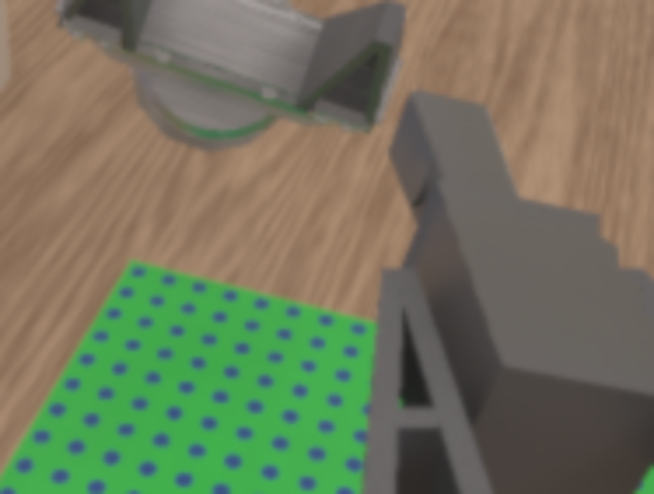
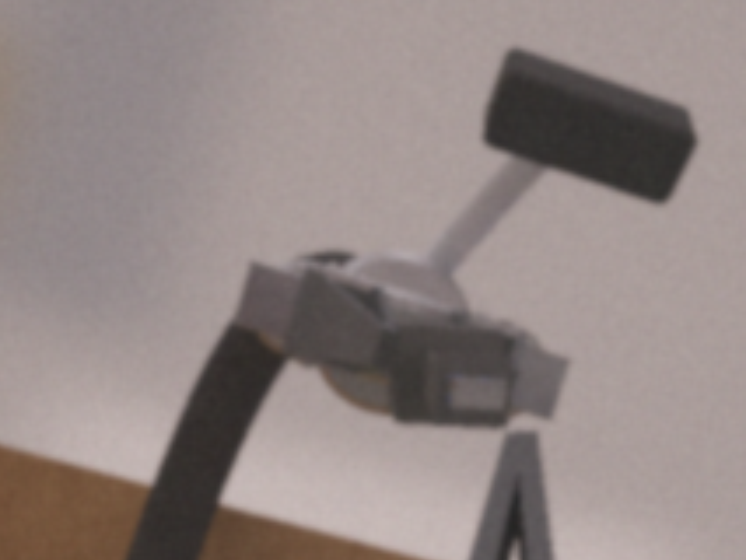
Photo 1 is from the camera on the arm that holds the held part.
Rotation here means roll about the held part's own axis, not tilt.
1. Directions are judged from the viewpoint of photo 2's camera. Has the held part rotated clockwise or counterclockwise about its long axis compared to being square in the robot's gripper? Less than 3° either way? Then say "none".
counterclockwise
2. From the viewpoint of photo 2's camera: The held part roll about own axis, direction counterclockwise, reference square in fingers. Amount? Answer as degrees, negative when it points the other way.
13
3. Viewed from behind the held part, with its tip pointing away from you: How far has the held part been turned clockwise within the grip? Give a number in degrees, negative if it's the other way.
13
